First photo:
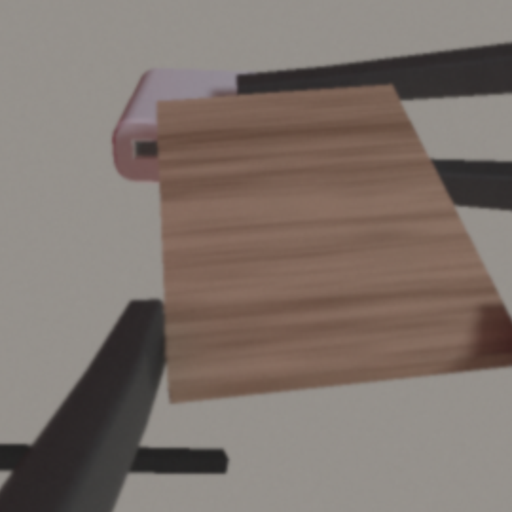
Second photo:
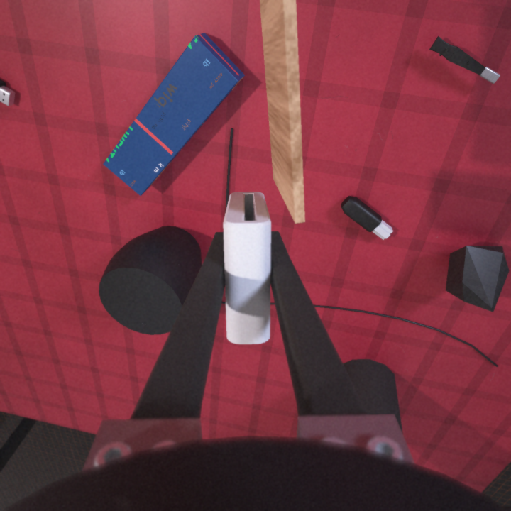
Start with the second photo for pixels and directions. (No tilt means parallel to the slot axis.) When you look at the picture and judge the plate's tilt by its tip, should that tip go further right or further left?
The tip should go further left.
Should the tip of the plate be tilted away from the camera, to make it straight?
No
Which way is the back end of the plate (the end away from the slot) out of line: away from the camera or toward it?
Toward it
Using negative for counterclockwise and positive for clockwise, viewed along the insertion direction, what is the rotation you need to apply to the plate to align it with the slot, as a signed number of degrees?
+3°
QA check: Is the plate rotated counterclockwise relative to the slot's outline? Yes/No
Yes
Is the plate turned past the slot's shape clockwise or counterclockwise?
counterclockwise
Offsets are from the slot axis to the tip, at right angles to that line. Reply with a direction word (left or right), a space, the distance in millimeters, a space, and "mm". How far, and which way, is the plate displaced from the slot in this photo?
right 13.5 mm
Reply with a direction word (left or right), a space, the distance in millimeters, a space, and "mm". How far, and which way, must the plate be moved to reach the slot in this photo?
left 13.5 mm
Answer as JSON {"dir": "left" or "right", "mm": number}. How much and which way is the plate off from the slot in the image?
{"dir": "right", "mm": 13.5}
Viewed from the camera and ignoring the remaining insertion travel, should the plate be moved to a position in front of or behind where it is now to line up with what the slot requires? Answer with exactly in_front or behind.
behind
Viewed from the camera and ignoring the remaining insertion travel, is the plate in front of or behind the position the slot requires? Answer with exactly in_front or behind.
in_front
